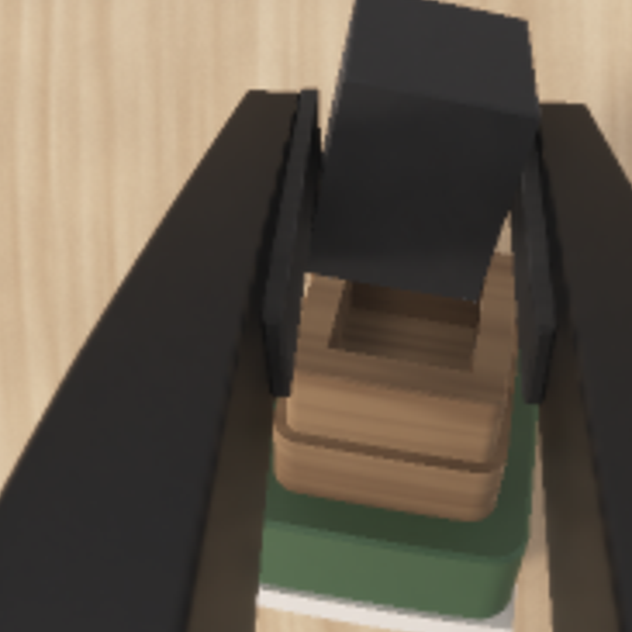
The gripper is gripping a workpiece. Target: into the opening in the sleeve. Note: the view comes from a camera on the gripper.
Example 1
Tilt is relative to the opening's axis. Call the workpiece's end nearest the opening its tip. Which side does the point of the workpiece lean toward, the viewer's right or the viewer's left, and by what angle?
The viewer's left, 7°
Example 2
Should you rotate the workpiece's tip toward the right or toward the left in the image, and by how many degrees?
Toward the right, 7°
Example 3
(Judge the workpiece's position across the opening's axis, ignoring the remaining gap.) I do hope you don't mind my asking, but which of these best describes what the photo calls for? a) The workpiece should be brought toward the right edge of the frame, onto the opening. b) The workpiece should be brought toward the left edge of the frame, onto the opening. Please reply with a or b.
a
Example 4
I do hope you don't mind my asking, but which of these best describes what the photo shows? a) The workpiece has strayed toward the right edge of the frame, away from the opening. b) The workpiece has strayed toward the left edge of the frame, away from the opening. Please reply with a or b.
b
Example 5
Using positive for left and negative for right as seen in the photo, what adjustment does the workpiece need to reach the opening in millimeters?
-3.3 mm
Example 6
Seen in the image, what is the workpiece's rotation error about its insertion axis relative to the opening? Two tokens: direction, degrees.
anticlockwise 7
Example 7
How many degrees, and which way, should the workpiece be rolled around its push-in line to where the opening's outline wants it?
7° clockwise.
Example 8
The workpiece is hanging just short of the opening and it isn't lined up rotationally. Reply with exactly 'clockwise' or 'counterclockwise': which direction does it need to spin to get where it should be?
clockwise
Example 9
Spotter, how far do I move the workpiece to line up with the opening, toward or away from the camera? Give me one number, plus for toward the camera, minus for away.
-15.7 mm
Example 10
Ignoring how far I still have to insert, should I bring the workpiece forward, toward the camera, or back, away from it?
I should bring it back.
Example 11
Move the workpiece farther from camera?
Yes
